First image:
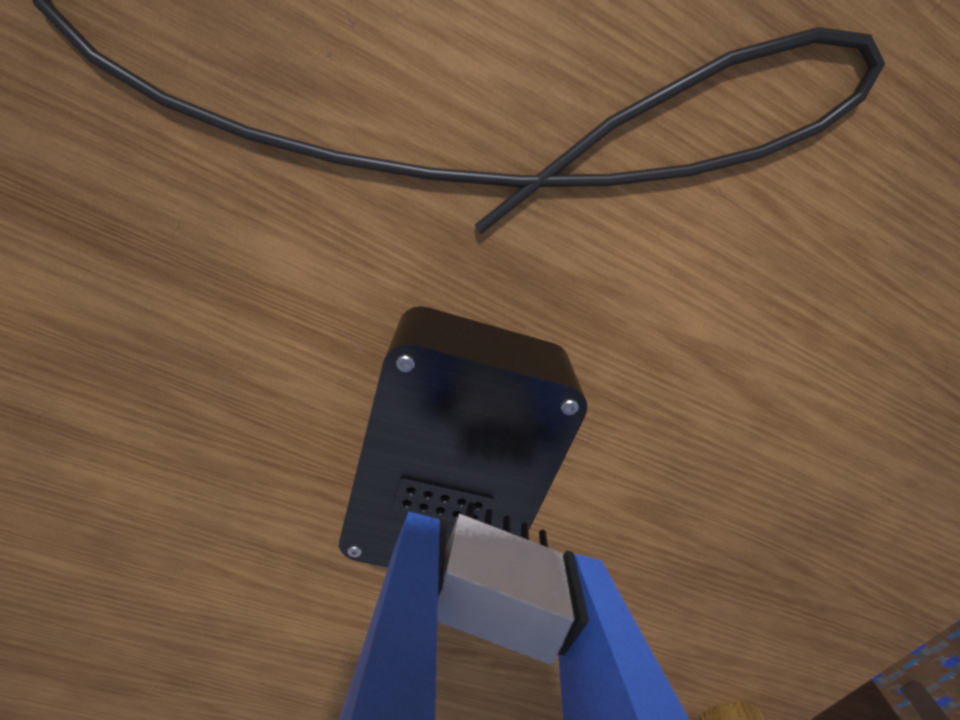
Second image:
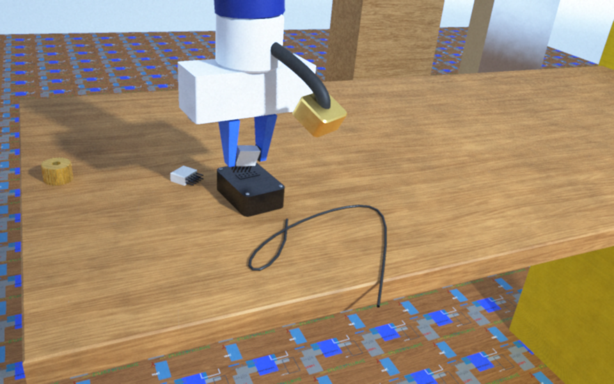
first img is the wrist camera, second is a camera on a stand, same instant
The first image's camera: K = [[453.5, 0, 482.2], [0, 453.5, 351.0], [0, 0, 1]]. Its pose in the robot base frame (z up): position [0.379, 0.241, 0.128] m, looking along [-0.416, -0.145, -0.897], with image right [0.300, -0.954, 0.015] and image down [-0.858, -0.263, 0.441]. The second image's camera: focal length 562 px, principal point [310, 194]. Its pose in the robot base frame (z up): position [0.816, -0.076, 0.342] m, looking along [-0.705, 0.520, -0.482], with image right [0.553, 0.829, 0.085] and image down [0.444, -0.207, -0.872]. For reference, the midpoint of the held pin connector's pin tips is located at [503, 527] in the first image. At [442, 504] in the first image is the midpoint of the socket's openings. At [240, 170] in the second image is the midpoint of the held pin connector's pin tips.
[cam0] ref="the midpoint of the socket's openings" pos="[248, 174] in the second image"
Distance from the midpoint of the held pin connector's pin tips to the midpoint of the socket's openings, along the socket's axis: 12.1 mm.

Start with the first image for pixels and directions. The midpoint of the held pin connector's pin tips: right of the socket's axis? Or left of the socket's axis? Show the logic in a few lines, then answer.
Leading end at [503, 527], socket at [442, 504]
Gap along the axis ≈ 12.1 mm
Pushed straight in, it lands at [501, 494]
Its miss has a component of 58.4 px right
Scale that way ≈ 3.42 px/mm
Offset = 58.4 / 3.42 = 17.1 mm
=> right
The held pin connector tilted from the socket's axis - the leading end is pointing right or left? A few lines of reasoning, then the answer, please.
Leading end at [503, 527]
30 mm back along its center line: [500, 607]
If it were straight, that would be at [511, 640]
The difference has a component of 12.3 px left
At about 4.87 px/mm, that's 12.3 / 4.87 = 2.5 mm
Its rear end leans asin(2.5 / 30) = 5° that way, so its leading end points right
=> right
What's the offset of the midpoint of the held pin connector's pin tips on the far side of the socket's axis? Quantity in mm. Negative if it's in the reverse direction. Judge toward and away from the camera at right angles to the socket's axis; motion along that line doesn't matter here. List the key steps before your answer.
The first image: leading end at [503, 527], socket at [442, 504]
The second image: leading end at [240, 170], socket at [248, 174]
Let g be the gap along the axis, d the offset away from the first image's camera, and s the offset to the right in the first image
s ≈ 17.1 mm
In the first image it looks 4.6 mm out along the axis: 0.71 g + 0.71 d - 0.06 s = 4.6
In the second image it looks -9.0 mm across the axis (right is positive): -0.71 d - 0.7 s = -9.0
Solving: g = 12.1 mm, d = -4.2 mm
=> -4.2
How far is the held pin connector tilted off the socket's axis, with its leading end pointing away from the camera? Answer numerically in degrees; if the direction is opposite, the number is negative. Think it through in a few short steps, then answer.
If it were straight, the held pin connector would be seen about 47° from end-on
It's seen about 31° from end-on
Its rear end leans 47 - 31 = 16° toward the camera, so its leading end points away from the camera
=> +16
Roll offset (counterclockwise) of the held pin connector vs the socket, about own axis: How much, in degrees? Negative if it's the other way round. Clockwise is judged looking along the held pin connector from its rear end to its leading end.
-3
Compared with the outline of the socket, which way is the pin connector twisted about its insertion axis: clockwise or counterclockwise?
It's twisted clockwise.
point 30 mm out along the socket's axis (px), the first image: [434, 599]
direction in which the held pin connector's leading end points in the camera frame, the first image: [0.06, -0.16, 0.98]
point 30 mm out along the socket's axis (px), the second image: [248, 151]
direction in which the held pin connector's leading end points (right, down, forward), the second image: [-0.35, 0.75, 0.55]
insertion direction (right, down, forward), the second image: [-0.08, 0.87, 0.48]
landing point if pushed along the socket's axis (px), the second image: [240, 179]
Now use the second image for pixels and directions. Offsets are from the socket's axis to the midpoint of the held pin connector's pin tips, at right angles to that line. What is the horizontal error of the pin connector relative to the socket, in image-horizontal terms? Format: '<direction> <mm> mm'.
left 9.1 mm
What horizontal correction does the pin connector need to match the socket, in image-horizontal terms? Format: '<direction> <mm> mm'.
right 9.1 mm
